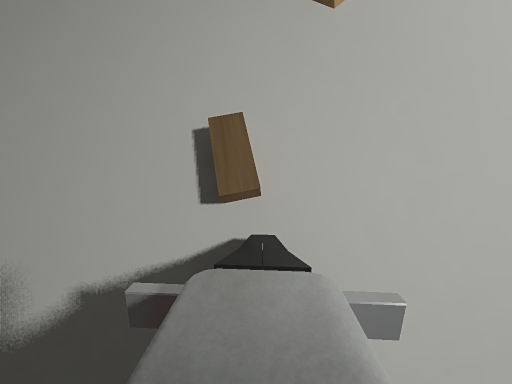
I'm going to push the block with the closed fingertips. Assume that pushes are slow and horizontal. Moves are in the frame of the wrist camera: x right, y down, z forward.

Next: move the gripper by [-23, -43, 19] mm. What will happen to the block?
It slides, and turns clockwise by about 15° (seen from above).
